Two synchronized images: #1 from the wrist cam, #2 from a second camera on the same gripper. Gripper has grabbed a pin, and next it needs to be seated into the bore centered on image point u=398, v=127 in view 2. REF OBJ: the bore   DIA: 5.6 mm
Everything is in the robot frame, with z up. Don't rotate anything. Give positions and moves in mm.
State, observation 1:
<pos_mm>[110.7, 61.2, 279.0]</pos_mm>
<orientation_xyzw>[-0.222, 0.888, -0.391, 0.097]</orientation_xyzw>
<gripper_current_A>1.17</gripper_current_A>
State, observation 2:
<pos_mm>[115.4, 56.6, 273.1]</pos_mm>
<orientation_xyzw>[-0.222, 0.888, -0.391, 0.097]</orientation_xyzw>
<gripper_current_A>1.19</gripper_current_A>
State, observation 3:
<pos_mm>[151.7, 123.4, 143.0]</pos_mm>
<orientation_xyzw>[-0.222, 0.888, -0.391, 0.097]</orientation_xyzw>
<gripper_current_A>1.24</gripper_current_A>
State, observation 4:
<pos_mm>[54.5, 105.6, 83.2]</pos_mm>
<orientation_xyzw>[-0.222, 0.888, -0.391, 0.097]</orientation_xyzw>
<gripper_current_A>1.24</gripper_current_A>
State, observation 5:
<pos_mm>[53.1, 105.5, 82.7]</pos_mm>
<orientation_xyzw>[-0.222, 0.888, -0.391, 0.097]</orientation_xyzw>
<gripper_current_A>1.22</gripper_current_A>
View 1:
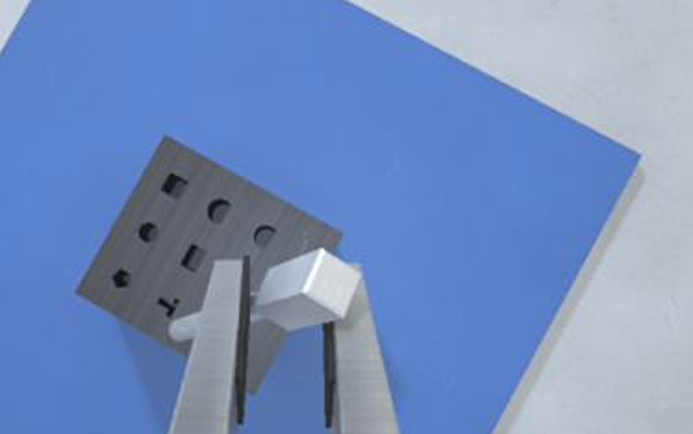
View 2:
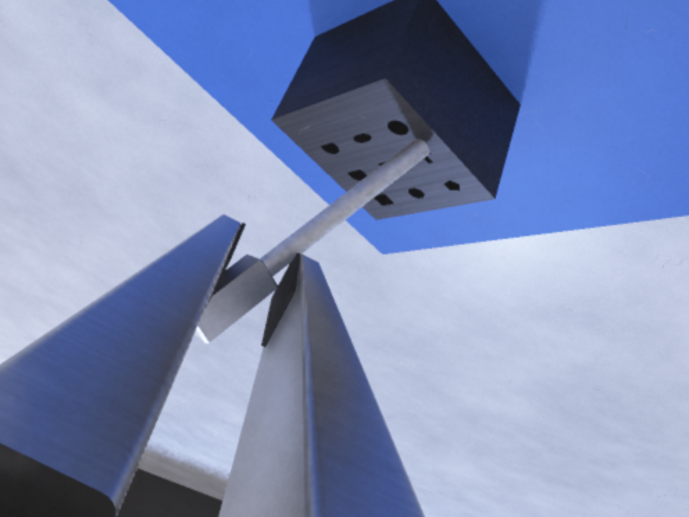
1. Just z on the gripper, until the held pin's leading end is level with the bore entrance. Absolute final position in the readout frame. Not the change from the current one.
[53.1, 105.5, 81.3]

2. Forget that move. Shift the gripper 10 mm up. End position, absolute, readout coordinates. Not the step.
[53.1, 105.5, 92.7]
